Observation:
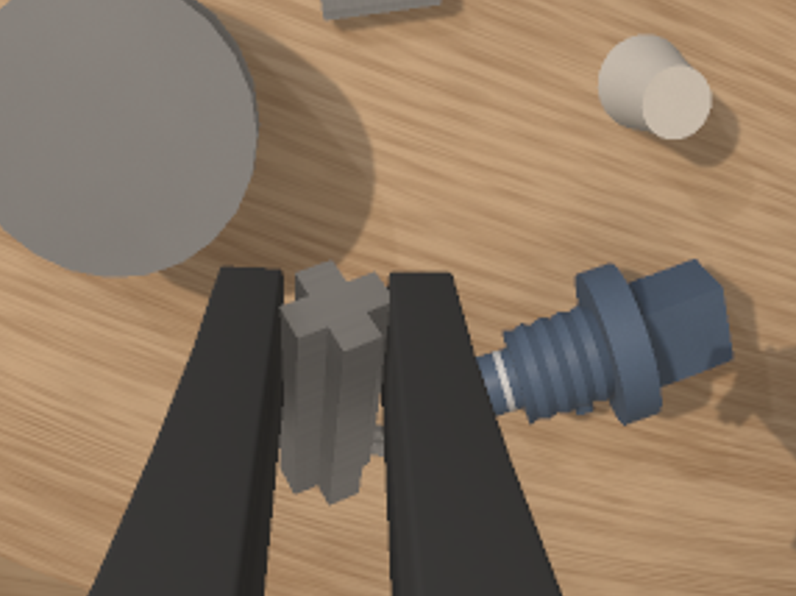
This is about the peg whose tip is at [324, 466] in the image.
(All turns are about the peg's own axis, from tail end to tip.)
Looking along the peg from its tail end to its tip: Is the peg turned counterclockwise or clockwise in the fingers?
counterclockwise
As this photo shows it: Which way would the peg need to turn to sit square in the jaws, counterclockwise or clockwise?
clockwise
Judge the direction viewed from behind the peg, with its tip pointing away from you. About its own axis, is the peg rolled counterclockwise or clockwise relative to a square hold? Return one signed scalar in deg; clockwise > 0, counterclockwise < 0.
-28
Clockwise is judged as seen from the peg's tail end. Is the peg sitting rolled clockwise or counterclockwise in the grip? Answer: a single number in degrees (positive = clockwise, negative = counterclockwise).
-28
